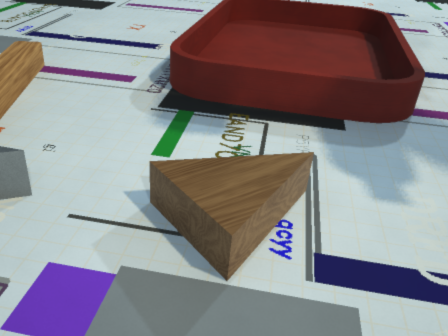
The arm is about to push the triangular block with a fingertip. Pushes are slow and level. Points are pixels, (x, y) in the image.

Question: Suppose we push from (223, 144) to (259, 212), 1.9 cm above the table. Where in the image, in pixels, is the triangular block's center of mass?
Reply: (231, 199)

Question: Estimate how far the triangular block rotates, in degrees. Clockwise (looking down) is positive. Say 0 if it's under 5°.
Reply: 54
